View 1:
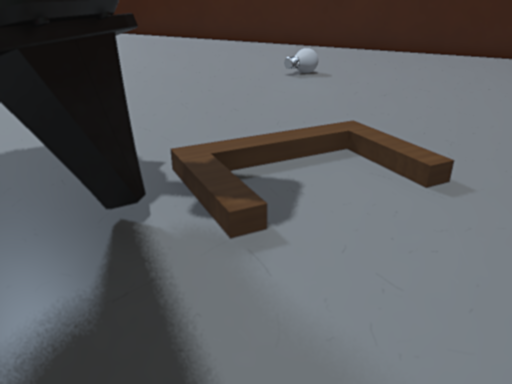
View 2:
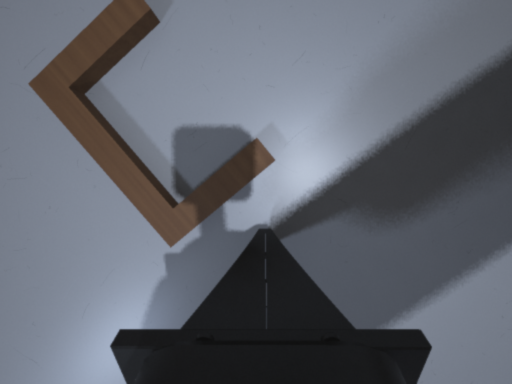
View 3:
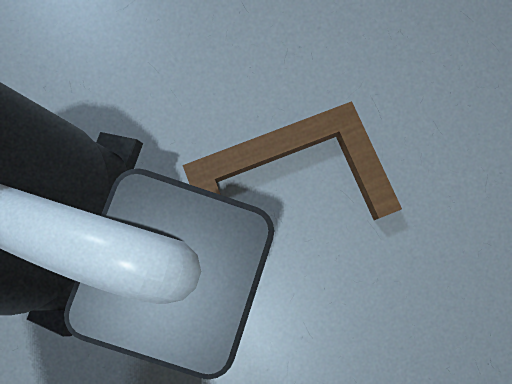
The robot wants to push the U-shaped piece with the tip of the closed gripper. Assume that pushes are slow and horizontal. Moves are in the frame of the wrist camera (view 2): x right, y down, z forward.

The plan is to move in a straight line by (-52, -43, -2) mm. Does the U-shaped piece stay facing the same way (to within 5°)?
Yes

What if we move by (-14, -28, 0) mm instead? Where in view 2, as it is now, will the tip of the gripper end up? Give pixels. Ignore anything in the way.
(240, 188)
